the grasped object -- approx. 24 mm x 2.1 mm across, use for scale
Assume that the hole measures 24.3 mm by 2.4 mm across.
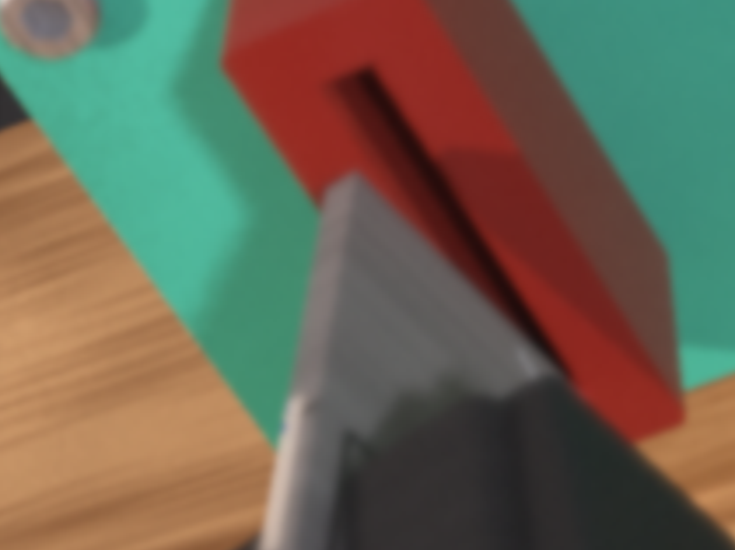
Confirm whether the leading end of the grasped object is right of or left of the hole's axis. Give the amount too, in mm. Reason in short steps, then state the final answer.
Leading end at (488, 324), hole at (461, 246)
Gap along the axis ≈ 3.0 mm
Pushed straight in, it lands at (488, 287)
Its miss has a component of 27.2 px right
Scale that way ≈ 18.53 px/mm
Offset = 27.2 / 18.53 = 1.5 mm
Final answer: Right, 1.5 mm

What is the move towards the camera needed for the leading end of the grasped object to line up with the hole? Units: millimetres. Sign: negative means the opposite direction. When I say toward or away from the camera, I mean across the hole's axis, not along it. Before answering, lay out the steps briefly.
Leading end at (488, 324), hole at (461, 246)
Gap along the axis ≈ 3.0 mm
Pushed straight in, it lands at (488, 287)
Its miss has a component of 41.1 px away from the camera
Scale that way ≈ 14.63 px/mm
Offset = 41.1 / 14.63 = 2.8 mm
Final answer: 2.8

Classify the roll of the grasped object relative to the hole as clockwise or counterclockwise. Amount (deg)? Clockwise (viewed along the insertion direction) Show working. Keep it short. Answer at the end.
Across its leading end, its midline runs from (473, 333) to (504, 315)
Matched to the hole, that would run from (471, 330) to (506, 318)
So it's rolled about 12° counterclockwise
Final answer: Counterclockwise, 12°

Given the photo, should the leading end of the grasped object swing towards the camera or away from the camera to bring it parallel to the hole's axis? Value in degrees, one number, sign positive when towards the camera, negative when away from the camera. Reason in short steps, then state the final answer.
Leading end at (488, 324)
10 mm back along its center line: (477, 458)
If it were straight, that would be at (490, 457)
The difference has a component of 0.8 px away from the camera
At about 15.2 px/mm, that's 0.8 / 15.2 = 0.1 mm
Its tail end leans asin(0.1 / 10) = 1° that way, so its leading end points towards the camera
Final answer: -1

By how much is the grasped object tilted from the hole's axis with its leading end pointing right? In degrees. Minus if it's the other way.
4

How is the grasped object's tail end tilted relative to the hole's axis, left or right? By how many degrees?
Left, 4°
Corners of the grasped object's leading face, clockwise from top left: (326, 187), (356, 167), (644, 455), (613, 472)
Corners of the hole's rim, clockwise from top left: (331, 89), (372, 71), (583, 394), (543, 409)
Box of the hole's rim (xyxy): [331, 71, 583, 409]
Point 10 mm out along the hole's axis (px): (460, 373)
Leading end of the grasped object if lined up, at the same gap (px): (460, 282)
